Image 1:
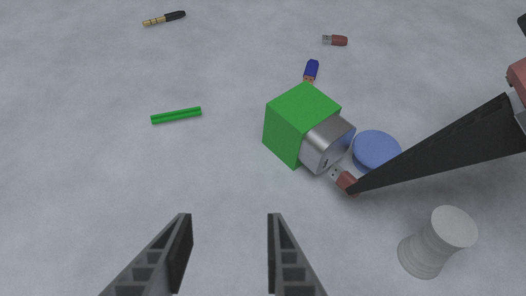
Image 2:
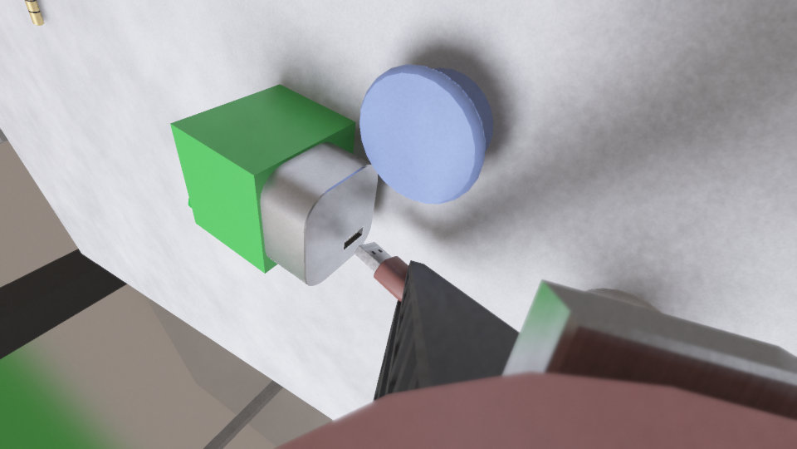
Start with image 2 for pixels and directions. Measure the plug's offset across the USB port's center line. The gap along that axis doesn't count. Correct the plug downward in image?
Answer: No
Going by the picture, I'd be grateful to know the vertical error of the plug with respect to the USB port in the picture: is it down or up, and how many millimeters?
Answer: Down, 0.8 mm
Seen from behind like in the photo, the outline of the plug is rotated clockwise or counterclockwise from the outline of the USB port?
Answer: clockwise
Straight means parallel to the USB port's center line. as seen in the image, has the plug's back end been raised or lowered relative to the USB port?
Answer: it's been lowered.
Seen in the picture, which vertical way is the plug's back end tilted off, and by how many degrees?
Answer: Down, 9°
